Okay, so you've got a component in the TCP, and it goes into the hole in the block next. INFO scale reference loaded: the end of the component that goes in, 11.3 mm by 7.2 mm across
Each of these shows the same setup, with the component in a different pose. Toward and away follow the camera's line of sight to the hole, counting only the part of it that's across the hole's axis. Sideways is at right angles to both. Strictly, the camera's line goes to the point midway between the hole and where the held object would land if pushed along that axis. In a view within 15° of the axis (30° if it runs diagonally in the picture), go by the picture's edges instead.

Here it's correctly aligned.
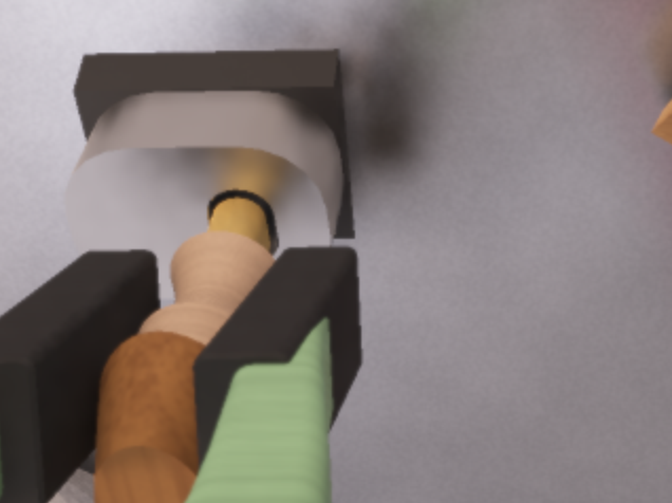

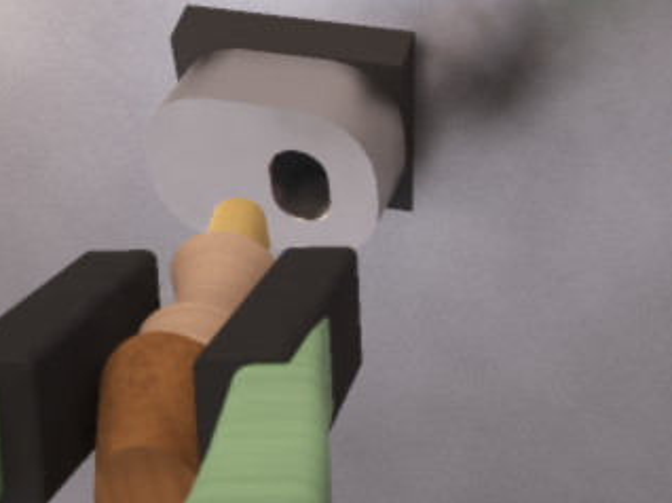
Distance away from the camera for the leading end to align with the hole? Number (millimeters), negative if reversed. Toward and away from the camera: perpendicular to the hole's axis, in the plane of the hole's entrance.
1.4
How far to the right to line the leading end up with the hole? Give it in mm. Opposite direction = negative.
3.9
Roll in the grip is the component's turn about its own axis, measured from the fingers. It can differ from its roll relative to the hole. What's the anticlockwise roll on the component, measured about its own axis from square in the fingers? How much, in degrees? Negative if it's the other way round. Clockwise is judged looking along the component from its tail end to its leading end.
0
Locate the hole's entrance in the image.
(300, 186)
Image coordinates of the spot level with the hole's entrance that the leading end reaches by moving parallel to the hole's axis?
(280, 167)
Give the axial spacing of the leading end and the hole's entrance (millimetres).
14.2
